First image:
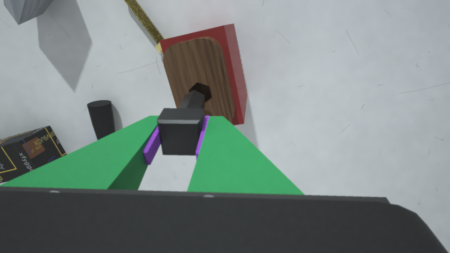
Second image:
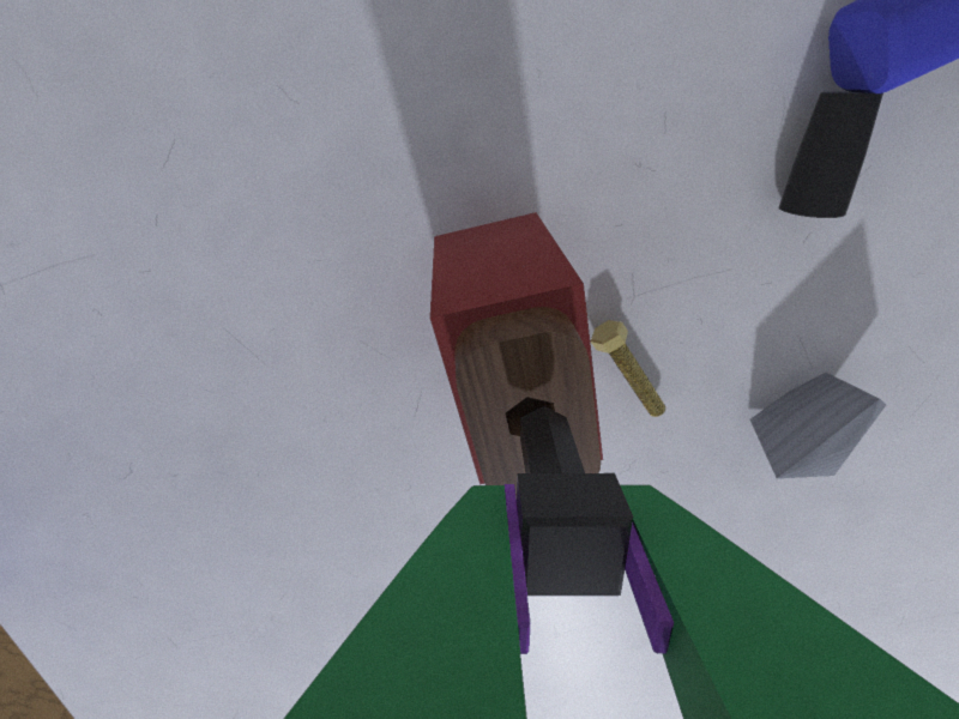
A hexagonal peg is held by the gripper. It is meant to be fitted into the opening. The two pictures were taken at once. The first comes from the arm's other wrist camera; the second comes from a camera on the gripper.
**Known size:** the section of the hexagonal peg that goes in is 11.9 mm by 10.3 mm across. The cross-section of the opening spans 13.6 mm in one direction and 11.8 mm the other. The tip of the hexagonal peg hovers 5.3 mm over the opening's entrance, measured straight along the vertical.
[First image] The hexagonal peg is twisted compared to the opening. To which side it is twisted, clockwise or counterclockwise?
Clockwise

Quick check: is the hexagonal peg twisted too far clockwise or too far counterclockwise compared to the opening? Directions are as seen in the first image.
clockwise

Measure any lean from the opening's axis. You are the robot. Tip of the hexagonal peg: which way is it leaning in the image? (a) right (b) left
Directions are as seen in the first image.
b

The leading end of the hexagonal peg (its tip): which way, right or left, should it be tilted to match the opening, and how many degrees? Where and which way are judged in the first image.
Right, 3°

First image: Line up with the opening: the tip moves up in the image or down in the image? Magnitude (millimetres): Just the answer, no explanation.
1.7 mm up

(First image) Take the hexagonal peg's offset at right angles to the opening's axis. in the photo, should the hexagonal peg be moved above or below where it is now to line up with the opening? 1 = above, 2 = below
1

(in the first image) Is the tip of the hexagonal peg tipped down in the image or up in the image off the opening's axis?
up

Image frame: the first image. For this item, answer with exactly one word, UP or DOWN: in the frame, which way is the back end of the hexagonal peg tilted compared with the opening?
DOWN

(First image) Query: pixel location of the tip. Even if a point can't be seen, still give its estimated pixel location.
(195, 100)

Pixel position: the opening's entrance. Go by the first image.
(200, 94)

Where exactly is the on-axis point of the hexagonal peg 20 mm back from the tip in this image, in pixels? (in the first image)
(188, 117)

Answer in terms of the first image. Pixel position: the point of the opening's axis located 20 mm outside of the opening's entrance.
(191, 105)

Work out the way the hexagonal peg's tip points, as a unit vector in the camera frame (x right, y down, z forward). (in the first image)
[0.05, -0.49, 0.87]

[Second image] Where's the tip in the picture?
(542, 427)

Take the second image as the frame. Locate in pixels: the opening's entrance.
(531, 418)

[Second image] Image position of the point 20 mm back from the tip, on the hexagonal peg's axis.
(556, 483)

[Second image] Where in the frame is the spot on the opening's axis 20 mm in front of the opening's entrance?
(546, 479)

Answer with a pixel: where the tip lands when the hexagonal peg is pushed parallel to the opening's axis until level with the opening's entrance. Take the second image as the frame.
(538, 413)

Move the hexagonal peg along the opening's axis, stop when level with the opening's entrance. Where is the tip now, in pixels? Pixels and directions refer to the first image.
(197, 97)
